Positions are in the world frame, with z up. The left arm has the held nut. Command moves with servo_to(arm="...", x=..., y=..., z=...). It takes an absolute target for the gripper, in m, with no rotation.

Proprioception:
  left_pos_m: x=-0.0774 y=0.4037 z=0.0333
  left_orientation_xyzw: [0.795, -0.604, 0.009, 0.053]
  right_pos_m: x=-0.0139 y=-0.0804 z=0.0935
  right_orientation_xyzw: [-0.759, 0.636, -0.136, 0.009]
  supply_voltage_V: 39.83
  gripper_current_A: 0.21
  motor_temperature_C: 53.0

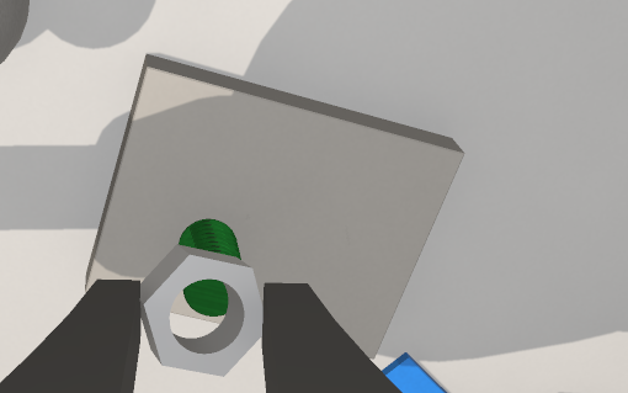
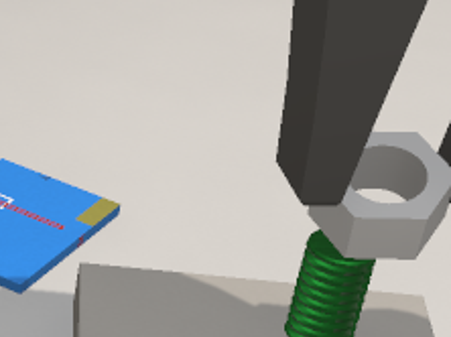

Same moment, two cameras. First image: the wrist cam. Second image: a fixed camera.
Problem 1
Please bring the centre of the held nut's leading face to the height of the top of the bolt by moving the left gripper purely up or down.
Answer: servo_to(arm="left", x=-0.0774, y=0.4037, z=0.0289)

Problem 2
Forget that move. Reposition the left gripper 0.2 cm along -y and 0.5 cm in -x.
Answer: servo_to(arm="left", x=-0.0824, y=0.4017, z=0.0333)

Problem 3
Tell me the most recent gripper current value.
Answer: 0.21 A
